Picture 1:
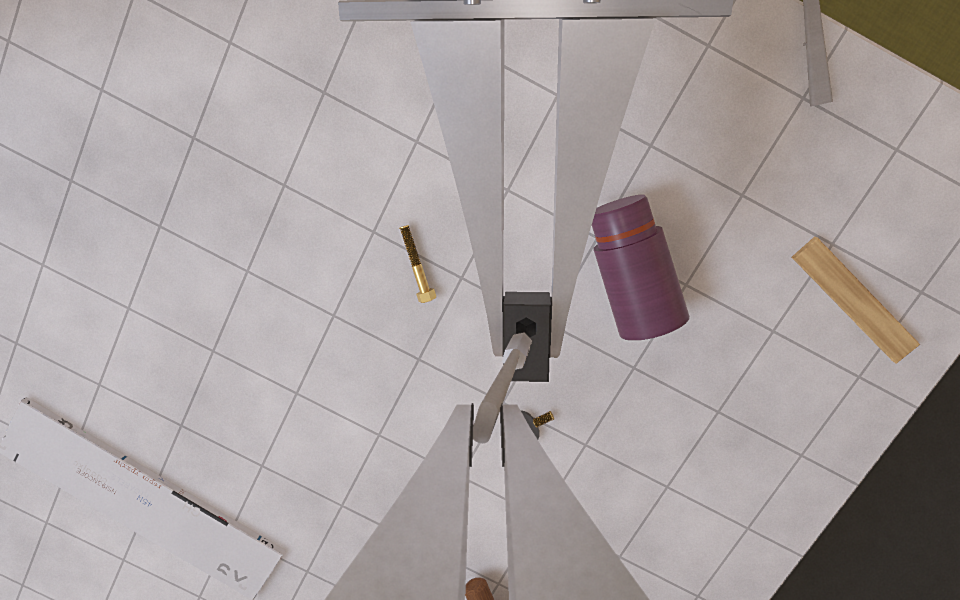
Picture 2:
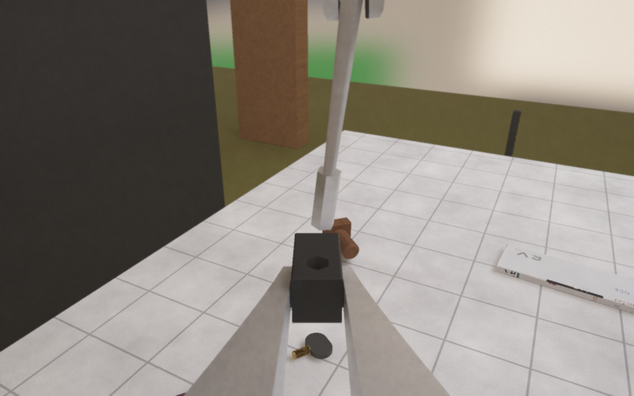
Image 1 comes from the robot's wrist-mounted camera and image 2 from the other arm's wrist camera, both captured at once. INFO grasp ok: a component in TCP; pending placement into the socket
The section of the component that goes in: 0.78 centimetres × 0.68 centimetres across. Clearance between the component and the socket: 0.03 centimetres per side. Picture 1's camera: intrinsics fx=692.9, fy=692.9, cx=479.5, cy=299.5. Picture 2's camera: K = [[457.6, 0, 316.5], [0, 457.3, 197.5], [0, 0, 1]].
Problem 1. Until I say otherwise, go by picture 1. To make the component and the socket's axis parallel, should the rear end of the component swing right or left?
right
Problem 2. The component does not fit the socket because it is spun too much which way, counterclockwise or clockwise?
clockwise
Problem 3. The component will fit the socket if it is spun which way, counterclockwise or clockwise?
counterclockwise
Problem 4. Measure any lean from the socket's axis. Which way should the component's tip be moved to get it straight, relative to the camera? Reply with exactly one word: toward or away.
toward
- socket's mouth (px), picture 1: x=526, y=328
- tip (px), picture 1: x=521, y=342
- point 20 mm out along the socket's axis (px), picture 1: x=525, y=346
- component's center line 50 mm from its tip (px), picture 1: x=499, y=390
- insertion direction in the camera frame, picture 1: [0.07, -0.26, 0.96]
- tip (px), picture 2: x=322, y=224
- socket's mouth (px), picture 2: x=317, y=262
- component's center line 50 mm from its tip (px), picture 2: x=342, y=72
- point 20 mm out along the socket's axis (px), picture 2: x=317, y=211
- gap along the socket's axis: 15 mm
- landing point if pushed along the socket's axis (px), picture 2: x=322, y=261
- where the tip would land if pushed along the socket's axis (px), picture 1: x=521, y=330
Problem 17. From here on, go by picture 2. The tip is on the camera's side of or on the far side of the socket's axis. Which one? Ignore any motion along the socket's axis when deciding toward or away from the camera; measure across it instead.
far side
